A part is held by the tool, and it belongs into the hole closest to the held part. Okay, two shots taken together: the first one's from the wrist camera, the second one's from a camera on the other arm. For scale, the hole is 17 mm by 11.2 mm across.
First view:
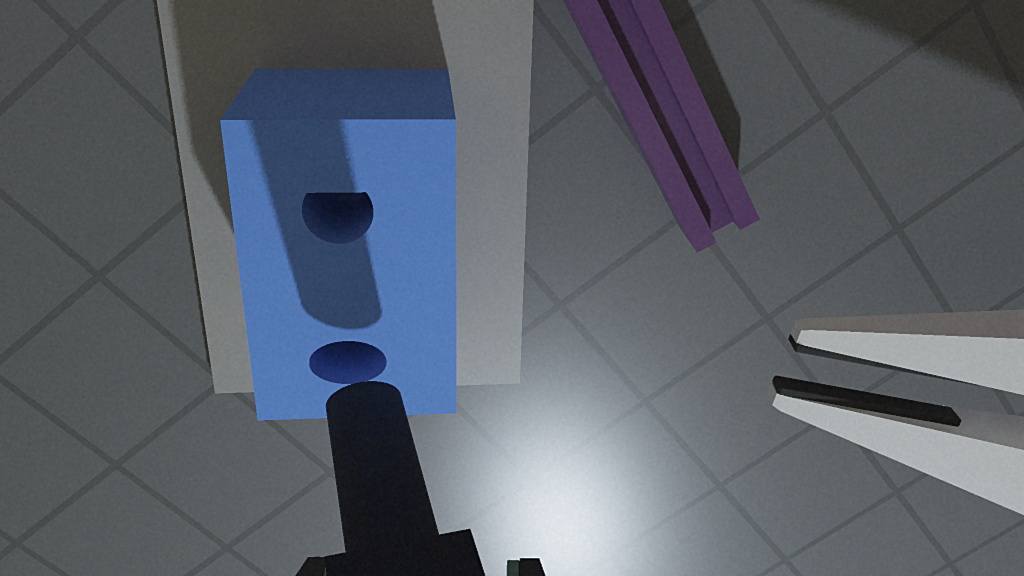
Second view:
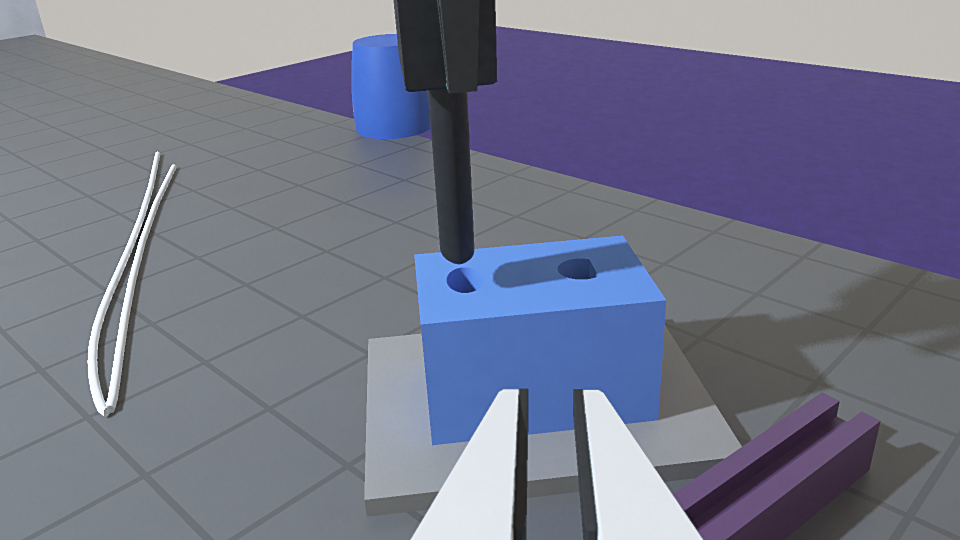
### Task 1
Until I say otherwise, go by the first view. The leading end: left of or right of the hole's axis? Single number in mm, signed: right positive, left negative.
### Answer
4.1
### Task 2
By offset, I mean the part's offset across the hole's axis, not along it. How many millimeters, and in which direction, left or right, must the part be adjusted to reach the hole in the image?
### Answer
4.1 mm, left
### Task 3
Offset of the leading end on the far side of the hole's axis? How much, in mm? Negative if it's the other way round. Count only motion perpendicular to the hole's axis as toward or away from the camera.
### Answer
1.3
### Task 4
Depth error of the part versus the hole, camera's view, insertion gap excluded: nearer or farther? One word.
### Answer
farther
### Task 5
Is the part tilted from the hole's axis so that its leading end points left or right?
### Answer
Left
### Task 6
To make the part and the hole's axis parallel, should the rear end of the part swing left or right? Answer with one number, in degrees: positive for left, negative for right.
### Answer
9
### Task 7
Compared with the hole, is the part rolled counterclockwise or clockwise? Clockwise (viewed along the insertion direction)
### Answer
Counterclockwise
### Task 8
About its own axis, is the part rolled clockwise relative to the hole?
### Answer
No
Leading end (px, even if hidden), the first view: [363, 399]
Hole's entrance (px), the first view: [347, 362]
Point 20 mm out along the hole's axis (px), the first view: [341, 414]
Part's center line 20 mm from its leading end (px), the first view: [375, 457]
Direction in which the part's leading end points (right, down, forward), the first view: [-0.26, -0.45, 0.86]
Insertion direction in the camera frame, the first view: [-0.10, -0.45, 0.89]
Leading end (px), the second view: [457, 250]
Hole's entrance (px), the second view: [464, 279]
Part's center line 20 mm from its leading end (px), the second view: [453, 191]
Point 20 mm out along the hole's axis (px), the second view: [461, 219]
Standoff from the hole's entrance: 11.9 mm
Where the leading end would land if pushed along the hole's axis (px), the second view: [459, 286]
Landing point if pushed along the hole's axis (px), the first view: [366, 369]
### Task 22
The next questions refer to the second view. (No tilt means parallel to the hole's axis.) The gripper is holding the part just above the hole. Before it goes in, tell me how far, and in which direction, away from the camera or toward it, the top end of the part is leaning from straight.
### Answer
9 degrees, toward the camera
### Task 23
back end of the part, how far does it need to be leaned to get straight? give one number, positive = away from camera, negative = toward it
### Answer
+9°
